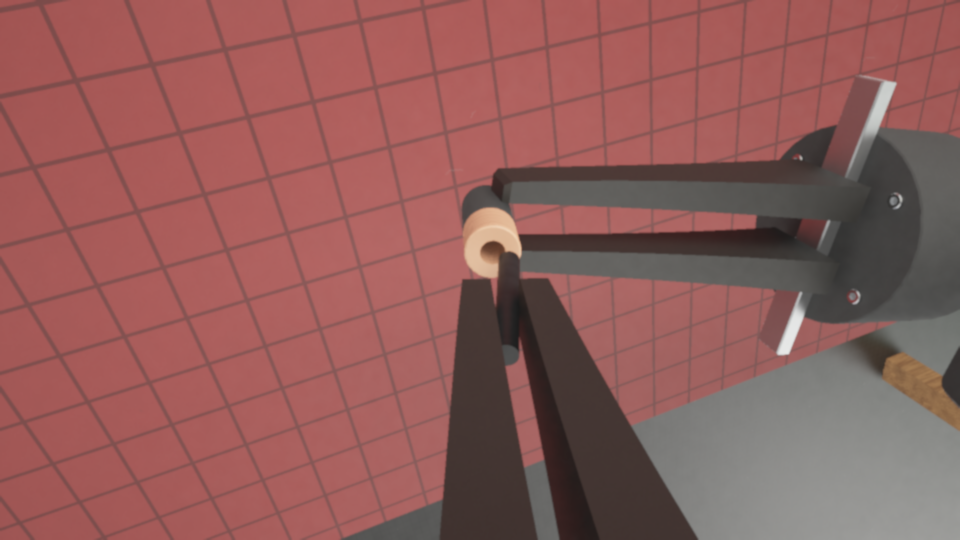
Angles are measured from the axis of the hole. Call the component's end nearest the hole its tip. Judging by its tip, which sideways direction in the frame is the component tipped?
Right
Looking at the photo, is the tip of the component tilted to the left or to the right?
To the right.
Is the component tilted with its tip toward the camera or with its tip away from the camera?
It's tilted 5.6° with its tip toward the camera.
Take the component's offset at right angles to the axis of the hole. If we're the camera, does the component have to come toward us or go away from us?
toward us
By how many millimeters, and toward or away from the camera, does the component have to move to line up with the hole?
1 mm toward the camera.
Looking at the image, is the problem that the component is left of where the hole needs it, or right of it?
It's right of it.
